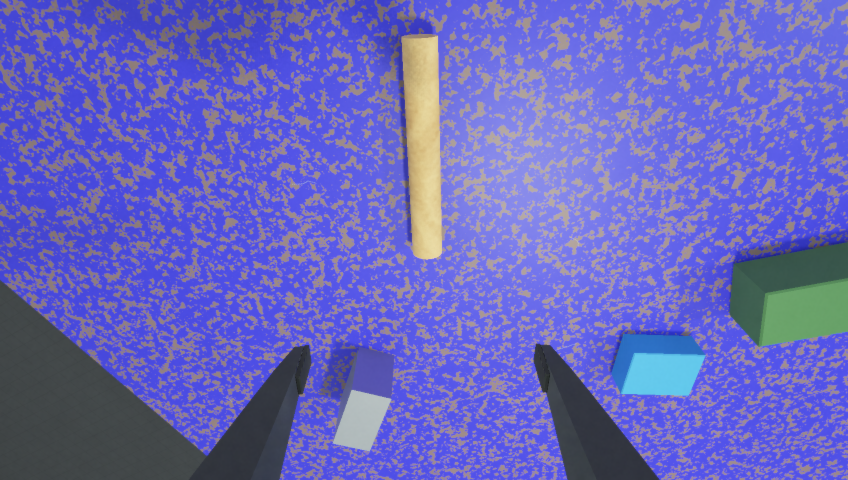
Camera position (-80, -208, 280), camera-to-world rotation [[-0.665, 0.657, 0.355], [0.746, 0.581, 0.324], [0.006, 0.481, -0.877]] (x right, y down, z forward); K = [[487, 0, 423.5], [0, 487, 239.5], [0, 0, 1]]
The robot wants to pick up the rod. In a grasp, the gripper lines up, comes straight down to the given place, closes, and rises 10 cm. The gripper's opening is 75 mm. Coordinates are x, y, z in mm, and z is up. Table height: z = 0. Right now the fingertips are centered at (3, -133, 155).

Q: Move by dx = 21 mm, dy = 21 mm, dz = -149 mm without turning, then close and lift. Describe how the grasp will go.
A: It's held firmly, and lifts cleanly.

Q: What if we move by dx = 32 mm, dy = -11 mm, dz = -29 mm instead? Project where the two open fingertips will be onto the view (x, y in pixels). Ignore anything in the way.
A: (255, 335) and (441, 334)

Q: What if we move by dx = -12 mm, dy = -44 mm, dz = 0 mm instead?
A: (211, 255) and (464, 254)
